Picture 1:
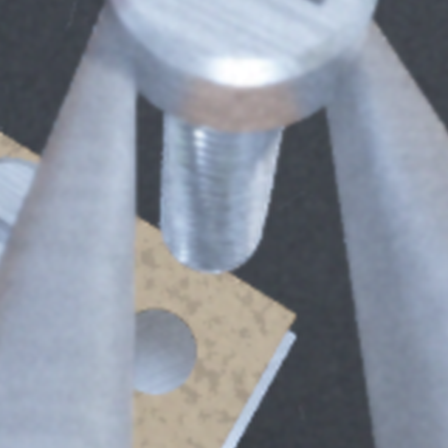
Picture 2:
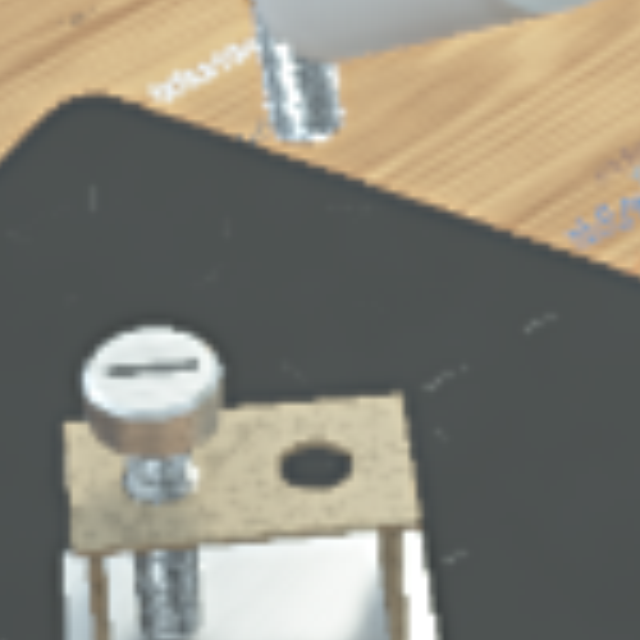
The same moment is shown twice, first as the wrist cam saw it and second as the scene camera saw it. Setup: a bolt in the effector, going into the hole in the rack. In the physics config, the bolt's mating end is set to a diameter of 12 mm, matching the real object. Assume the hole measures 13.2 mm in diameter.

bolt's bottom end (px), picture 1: (211, 227)

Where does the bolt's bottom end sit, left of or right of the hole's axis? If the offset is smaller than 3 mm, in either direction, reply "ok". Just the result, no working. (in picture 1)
right

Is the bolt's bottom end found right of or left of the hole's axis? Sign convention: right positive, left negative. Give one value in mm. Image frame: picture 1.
5.5
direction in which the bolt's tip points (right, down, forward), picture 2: [0.19, 0.79, 0.58]

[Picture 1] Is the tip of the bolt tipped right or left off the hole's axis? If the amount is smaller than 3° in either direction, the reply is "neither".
neither
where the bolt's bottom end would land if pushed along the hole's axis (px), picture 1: (189, 308)

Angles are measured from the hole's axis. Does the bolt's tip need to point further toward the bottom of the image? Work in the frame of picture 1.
No
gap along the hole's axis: 65.6 mm
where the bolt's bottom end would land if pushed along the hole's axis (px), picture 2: (318, 431)
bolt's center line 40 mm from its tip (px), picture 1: (230, 63)
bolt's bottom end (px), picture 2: (307, 126)
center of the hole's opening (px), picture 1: (155, 350)

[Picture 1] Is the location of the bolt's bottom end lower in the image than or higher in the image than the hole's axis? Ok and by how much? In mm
higher, 6.5 mm

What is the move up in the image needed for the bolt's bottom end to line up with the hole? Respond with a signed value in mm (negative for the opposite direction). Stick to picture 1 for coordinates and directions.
-6.5
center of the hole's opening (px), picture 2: (315, 464)
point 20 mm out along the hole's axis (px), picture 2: (312, 376)
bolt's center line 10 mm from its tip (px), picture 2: (298, 71)
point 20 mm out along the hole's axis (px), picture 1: (157, 334)
